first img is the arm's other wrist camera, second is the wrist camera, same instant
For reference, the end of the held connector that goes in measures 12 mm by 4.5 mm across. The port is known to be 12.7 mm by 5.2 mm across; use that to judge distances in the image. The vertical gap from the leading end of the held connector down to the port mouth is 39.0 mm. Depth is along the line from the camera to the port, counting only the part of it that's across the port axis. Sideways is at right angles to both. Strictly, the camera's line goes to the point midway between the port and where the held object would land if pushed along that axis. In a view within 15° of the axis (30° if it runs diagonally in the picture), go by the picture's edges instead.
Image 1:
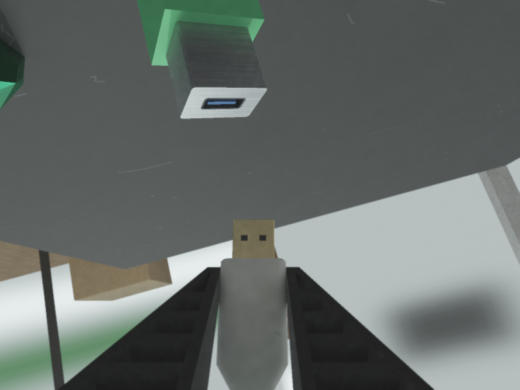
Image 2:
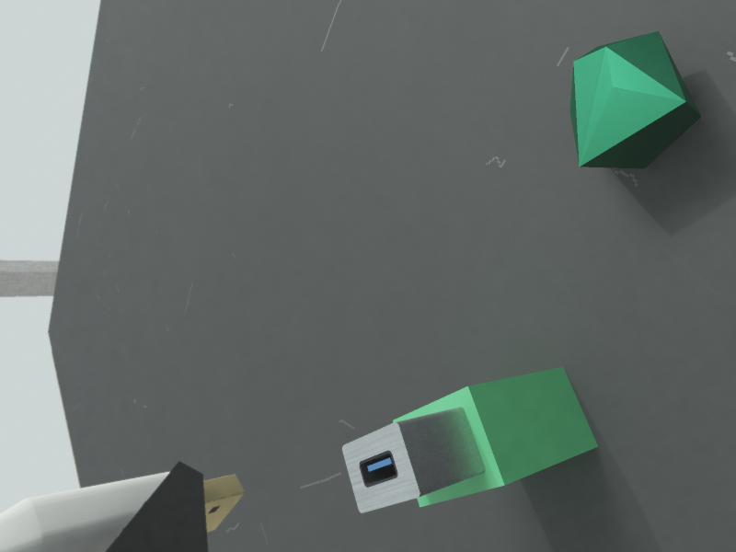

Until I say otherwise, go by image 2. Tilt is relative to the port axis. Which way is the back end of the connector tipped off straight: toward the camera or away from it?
The back end is tipped toward the camera.

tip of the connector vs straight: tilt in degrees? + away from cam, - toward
+17°

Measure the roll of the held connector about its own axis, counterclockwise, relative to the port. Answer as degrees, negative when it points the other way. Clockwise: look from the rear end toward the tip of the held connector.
24

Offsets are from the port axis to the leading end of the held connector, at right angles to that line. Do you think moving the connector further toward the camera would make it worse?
No

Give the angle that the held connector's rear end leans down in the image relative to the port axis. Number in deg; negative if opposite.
-1

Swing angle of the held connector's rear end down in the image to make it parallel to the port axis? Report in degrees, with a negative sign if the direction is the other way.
1

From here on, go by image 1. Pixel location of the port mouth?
(223, 103)

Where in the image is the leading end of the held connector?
(253, 221)

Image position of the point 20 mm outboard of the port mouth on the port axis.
(239, 160)

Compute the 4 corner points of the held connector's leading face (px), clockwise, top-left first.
(233, 219), (274, 219), (273, 223), (234, 223)

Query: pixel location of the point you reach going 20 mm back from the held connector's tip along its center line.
(253, 289)

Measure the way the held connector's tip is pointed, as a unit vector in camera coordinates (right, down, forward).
[0.00, -0.92, 0.39]

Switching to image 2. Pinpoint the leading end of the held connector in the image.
(225, 502)

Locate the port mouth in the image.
(377, 469)

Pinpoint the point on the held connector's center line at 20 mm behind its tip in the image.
(133, 526)

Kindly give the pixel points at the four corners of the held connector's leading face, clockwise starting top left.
(235, 473), (246, 492), (215, 530), (205, 511)

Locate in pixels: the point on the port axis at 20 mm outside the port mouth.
(309, 490)

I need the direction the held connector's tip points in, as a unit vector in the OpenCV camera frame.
[0.56, 0.14, 0.81]

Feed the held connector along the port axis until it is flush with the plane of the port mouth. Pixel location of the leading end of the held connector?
(373, 459)

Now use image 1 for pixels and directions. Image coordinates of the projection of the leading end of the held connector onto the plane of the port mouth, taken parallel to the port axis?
(222, 107)

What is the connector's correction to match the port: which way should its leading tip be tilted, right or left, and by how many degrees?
Left, 15 degrees

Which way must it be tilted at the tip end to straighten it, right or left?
left
